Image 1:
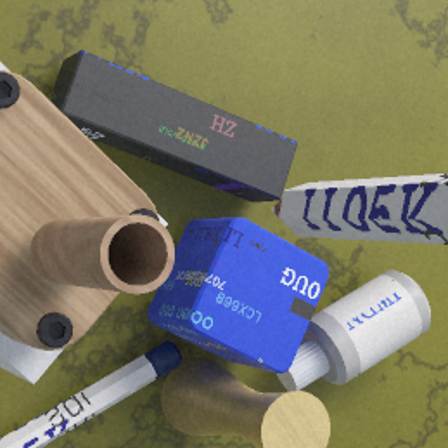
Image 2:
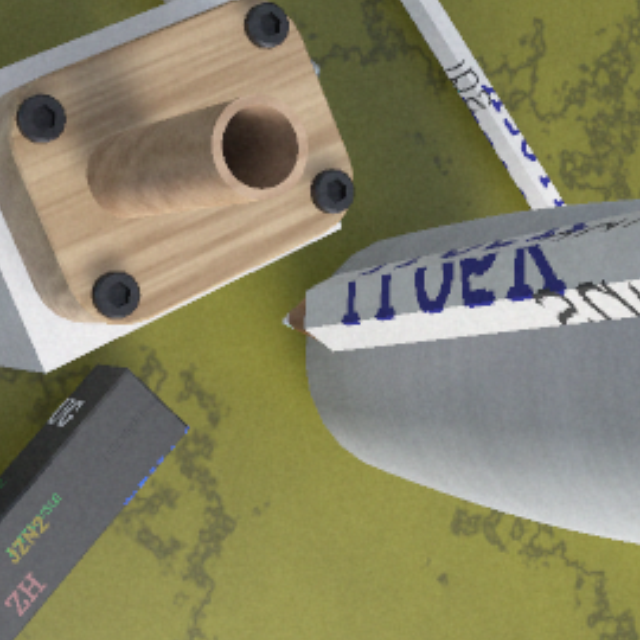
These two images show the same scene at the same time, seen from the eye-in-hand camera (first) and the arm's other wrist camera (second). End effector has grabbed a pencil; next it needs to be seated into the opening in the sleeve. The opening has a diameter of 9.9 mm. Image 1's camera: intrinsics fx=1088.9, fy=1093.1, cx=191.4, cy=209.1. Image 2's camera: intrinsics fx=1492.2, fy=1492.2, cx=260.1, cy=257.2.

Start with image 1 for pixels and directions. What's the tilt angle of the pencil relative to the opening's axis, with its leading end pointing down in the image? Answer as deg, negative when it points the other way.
-1

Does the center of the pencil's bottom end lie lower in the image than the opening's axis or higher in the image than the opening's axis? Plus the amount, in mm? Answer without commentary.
higher, 6 mm

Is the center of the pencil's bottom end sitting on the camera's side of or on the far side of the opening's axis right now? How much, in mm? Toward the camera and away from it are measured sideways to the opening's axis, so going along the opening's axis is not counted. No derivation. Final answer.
far side, 19 mm

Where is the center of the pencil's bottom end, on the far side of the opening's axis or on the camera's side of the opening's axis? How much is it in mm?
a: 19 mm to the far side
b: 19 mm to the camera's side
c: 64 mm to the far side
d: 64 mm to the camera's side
a

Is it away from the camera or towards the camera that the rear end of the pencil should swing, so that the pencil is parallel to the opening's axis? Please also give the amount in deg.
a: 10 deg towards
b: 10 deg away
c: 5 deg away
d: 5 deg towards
c

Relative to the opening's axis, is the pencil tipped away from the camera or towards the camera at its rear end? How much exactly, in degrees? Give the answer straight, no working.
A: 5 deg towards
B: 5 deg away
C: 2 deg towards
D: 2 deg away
A
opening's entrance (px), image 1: (137, 254)
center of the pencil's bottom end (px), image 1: (274, 209)
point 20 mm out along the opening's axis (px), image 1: (185, 255)
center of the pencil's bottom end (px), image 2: (286, 320)
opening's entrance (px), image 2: (260, 146)
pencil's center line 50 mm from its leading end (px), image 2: (567, 274)
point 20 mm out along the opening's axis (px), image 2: (342, 129)
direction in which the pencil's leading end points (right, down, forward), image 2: [-0.43, 0.11, 0.89]
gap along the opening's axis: 10 mm
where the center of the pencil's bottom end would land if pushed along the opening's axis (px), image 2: (249, 319)
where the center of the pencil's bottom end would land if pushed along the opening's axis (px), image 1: (247, 211)
